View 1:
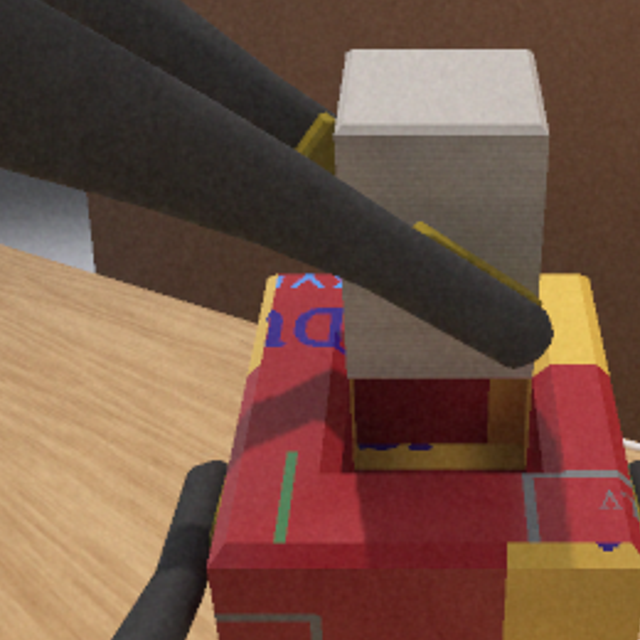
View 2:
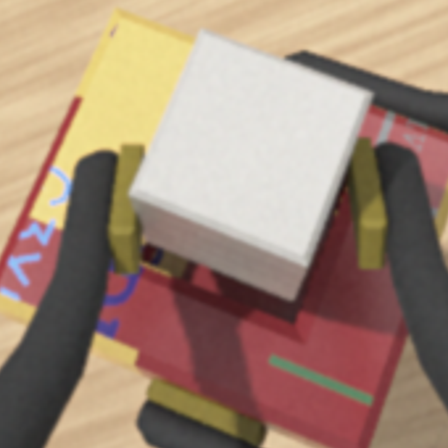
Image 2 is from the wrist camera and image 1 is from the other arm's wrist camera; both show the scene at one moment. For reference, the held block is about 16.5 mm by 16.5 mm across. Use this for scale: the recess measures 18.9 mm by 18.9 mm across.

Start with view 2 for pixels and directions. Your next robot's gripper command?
It's lined up and straight, so slide it straight in.

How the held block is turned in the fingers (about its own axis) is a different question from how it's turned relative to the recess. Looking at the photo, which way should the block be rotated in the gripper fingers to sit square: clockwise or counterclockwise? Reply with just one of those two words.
counterclockwise
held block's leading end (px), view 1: x=439, y=330
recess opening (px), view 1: x=441, y=396
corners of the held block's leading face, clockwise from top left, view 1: x=362, y=286, x=514, y=286, x=525, y=379, x=354, y=379
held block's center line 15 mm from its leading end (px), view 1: x=440, y=189
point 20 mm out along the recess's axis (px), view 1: x=442, y=219
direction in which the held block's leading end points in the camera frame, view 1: [0.00, 0.81, 0.59]
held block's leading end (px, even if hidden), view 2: x=247, y=199
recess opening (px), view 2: x=247, y=211
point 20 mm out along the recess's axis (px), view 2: x=251, y=171
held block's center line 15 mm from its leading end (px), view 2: x=250, y=166
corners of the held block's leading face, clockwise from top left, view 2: x=208, y=108, x=339, y=160, x=289, y=294, x=153, y=238
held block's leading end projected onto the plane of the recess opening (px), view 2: x=246, y=213
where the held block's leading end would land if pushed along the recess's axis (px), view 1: x=438, y=396
